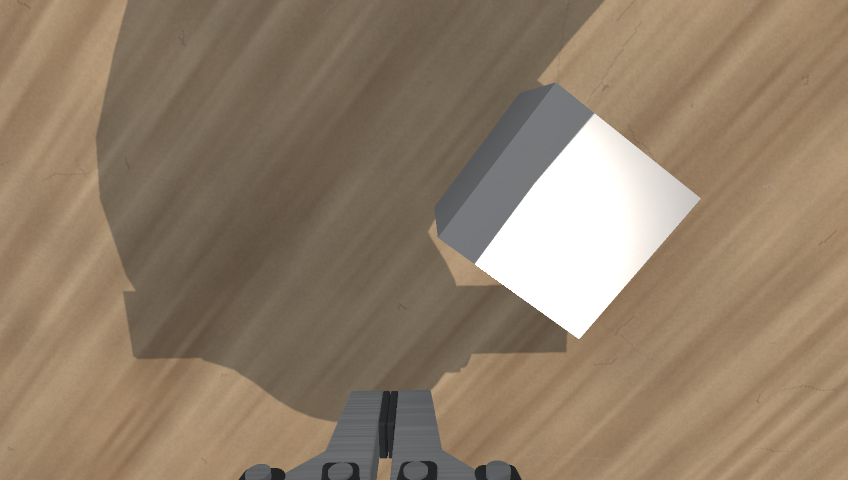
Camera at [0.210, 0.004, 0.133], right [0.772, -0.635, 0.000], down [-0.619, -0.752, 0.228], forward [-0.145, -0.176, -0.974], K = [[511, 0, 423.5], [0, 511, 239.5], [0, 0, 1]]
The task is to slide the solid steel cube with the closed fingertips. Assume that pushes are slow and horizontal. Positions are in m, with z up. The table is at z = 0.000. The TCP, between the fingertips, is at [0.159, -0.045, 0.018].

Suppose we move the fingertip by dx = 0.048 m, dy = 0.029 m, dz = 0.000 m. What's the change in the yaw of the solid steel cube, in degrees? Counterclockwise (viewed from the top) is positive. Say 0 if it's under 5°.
-23
